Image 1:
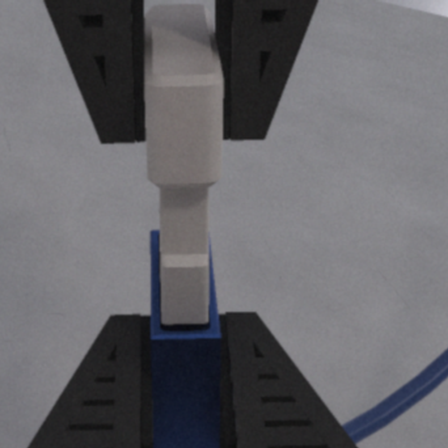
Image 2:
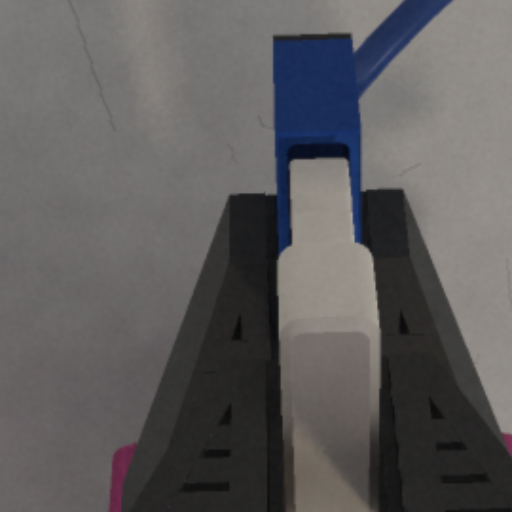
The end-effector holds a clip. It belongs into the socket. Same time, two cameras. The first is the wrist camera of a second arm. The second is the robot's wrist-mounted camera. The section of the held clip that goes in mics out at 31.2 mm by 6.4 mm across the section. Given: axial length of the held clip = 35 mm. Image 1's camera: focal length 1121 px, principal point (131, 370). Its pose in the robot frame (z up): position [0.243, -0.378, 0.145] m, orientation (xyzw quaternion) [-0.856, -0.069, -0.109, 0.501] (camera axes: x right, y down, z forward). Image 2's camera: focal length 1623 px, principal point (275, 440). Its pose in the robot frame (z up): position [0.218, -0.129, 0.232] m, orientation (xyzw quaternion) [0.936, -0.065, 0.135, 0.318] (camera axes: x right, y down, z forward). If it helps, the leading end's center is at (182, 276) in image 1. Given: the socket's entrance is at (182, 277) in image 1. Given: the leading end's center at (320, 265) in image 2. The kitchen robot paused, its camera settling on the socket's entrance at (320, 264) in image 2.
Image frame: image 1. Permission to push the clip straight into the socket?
Yes. It's lined up and straight, so slide it straight in.
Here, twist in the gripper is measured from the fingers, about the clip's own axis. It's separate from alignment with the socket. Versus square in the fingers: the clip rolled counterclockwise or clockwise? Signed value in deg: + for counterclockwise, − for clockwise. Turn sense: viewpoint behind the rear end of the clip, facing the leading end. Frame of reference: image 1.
0
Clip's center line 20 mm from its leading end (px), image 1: (181, 146)
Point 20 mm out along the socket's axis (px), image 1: (181, 147)
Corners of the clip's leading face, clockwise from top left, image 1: (159, 236), (200, 235), (208, 323), (161, 324)
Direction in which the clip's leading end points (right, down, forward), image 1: [0.03, 0.85, 0.53]
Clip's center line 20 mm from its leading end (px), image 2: (326, 372)
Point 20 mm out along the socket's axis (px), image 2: (326, 371)
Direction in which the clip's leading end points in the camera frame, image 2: [-0.01, -0.65, 0.76]
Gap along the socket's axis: 0.2 mm
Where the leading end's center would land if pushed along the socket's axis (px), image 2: (320, 264)
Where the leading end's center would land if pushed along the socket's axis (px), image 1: (182, 277)
